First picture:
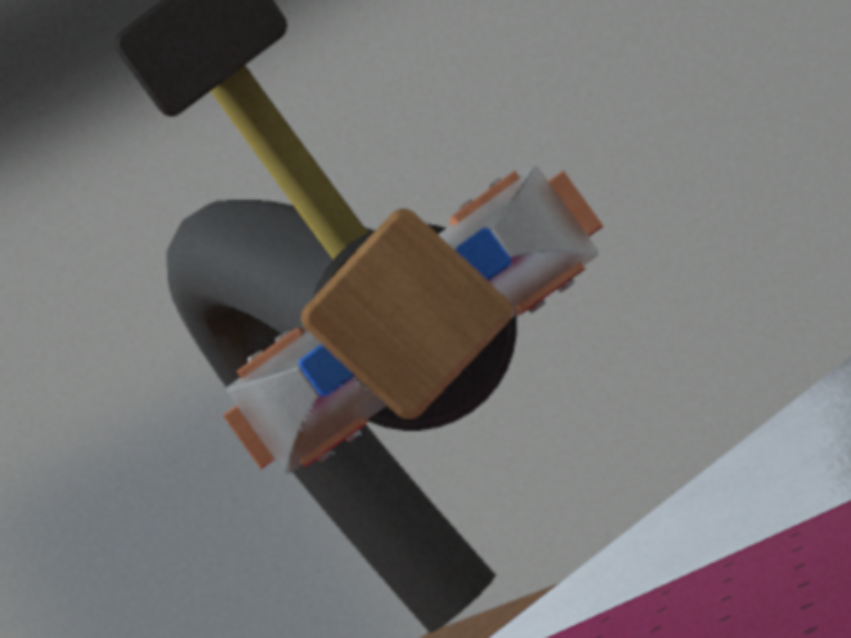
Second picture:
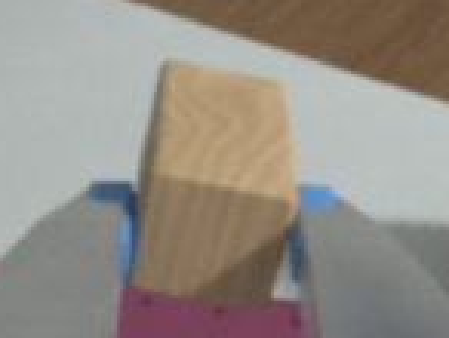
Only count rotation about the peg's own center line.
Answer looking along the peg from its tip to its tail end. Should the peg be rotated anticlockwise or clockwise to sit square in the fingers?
clockwise
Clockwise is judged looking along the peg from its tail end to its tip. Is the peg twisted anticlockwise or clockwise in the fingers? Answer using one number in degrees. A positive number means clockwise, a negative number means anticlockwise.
+11
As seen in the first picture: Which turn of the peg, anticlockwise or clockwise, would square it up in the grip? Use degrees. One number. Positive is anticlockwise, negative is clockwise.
-11
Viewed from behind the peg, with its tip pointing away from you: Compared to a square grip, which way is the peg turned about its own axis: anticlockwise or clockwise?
clockwise
